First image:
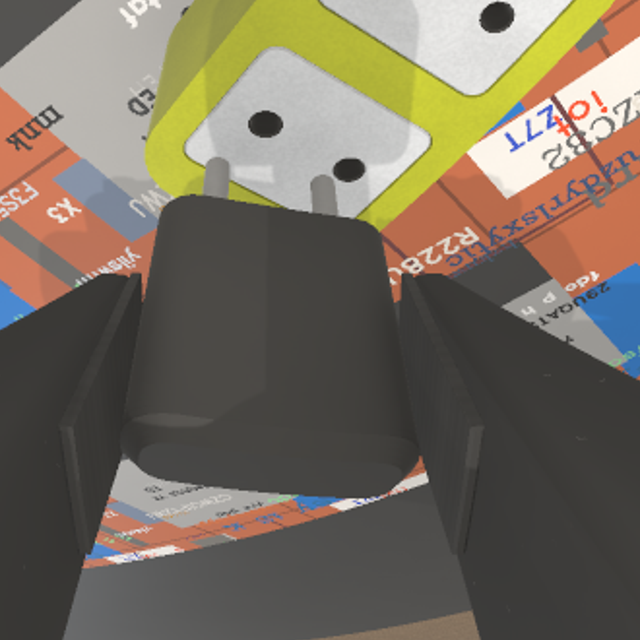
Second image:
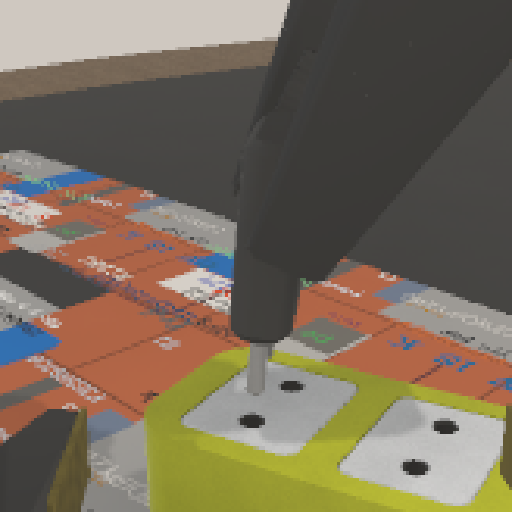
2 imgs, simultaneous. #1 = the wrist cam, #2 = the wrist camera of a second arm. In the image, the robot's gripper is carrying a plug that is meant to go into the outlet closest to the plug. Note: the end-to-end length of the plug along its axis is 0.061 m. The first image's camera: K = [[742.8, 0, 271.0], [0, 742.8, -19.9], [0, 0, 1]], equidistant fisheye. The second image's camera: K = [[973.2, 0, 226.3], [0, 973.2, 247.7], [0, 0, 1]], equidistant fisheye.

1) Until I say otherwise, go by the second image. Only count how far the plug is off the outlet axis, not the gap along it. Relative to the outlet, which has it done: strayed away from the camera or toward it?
away
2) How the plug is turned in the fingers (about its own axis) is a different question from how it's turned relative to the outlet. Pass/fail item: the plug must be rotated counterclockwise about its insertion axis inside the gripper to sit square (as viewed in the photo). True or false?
True
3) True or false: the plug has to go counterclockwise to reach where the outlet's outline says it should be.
False.
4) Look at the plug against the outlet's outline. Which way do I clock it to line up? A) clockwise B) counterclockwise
A
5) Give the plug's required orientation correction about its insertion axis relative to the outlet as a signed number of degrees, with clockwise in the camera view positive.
23.4°
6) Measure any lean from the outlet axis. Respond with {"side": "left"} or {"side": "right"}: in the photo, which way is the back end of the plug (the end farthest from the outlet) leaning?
{"side": "right"}
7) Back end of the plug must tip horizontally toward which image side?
Left
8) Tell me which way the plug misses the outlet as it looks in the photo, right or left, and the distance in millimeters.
Left, 3.2 millimeters
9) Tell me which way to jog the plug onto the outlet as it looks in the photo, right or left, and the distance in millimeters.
Right, 3.2 millimeters
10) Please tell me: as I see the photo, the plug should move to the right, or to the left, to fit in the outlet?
To the right
